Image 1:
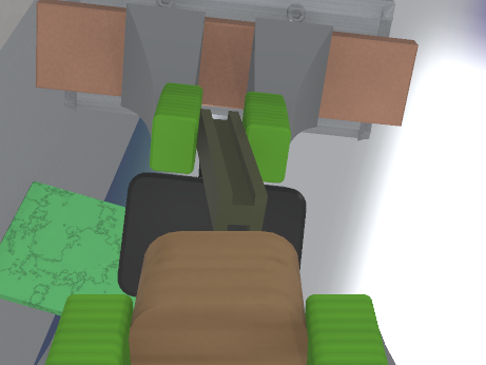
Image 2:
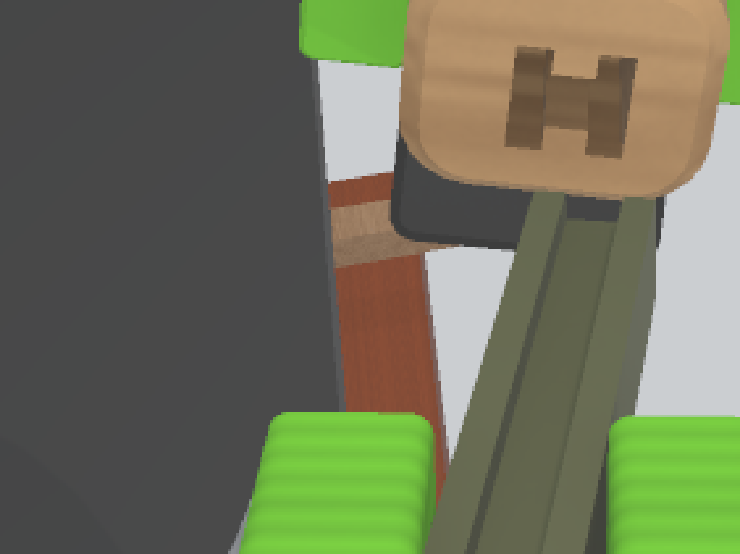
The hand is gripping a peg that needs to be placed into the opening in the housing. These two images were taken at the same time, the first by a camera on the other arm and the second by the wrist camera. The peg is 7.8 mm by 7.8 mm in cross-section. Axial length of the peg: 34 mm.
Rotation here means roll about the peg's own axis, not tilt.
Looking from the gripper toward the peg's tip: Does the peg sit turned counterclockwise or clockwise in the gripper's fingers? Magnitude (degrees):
Counterclockwise, 2 degrees
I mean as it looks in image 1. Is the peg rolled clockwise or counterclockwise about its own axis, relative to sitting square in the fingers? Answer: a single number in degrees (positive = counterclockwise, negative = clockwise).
-2
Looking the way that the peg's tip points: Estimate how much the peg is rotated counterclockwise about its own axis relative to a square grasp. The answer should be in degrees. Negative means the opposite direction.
2
